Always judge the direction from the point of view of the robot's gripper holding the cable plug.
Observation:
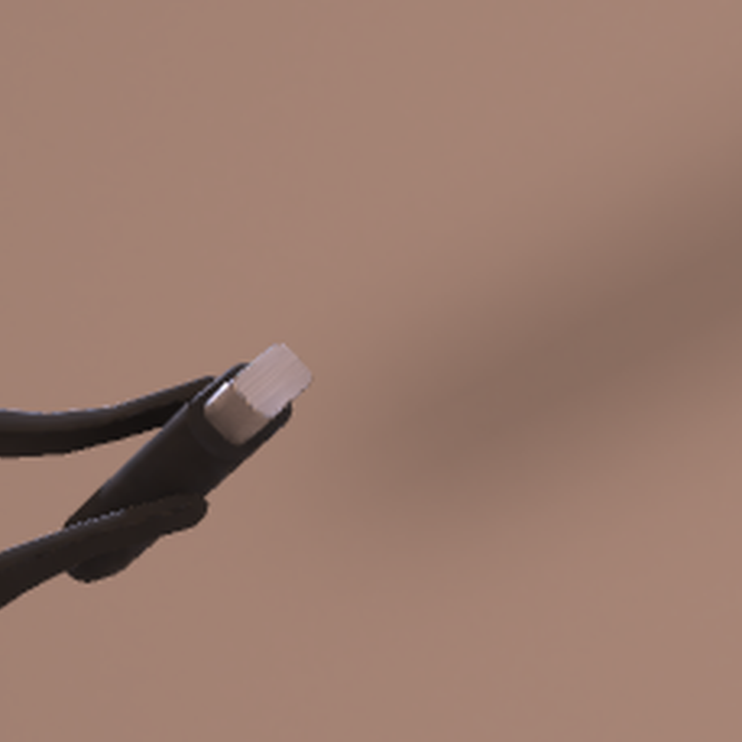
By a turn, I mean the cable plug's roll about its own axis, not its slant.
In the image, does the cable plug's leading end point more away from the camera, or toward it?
toward

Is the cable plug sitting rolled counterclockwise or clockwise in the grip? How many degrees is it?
counterclockwise, 28.0 degrees

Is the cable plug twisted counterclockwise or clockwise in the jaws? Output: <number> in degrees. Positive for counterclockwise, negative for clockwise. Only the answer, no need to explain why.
28.0
